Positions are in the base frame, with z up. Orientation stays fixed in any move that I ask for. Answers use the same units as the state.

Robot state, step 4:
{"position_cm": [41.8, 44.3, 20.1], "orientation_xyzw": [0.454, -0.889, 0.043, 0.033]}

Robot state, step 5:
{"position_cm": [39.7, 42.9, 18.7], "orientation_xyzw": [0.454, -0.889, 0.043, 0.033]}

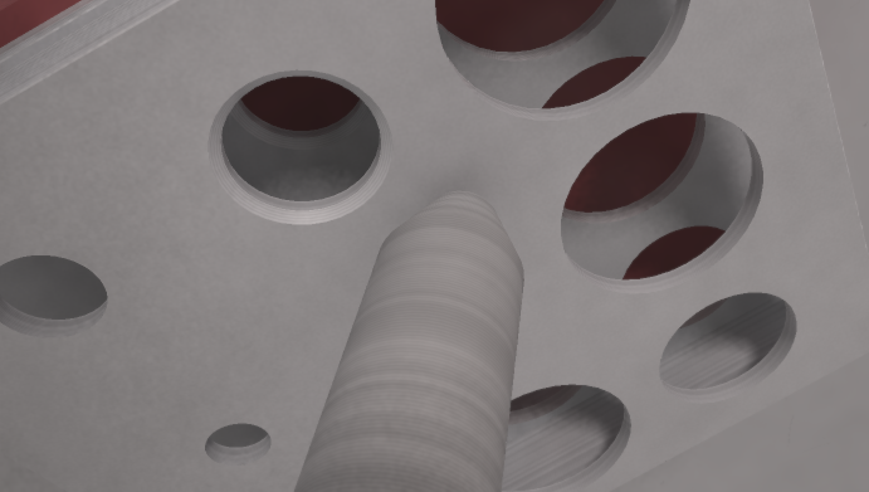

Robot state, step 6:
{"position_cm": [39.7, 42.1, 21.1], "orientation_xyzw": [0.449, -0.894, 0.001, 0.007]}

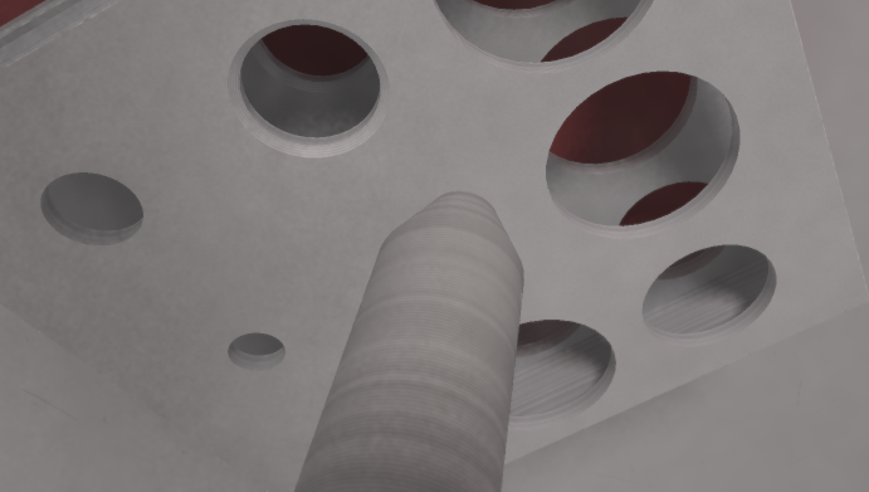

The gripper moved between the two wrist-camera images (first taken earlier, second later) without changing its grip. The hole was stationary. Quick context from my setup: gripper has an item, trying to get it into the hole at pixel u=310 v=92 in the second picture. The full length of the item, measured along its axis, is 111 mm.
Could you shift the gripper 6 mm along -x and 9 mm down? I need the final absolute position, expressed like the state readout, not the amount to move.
[39.1, 42.1, 20.2]
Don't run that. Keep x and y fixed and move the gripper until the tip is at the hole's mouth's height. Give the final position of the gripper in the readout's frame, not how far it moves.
[39.7, 42.1, 18.5]
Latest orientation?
[0.449, -0.894, 0.001, 0.007]
